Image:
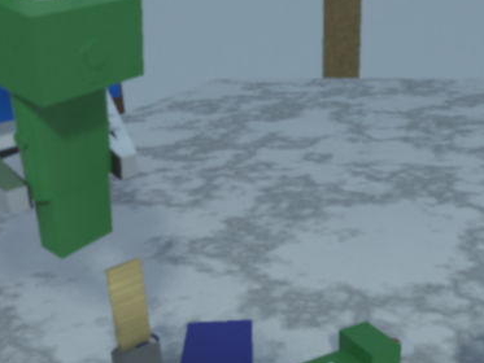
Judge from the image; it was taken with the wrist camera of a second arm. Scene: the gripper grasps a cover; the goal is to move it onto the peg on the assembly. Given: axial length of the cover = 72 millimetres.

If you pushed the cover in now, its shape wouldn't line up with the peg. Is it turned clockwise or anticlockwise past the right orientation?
It's turned anticlockwise past it.
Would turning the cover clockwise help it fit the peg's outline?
Yes.
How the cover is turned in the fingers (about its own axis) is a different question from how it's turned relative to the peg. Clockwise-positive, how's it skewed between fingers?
-11°
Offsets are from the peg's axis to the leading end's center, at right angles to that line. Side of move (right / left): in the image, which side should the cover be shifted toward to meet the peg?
Right
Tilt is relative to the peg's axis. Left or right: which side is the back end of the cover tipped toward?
Right
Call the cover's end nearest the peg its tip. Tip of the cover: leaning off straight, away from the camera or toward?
Away
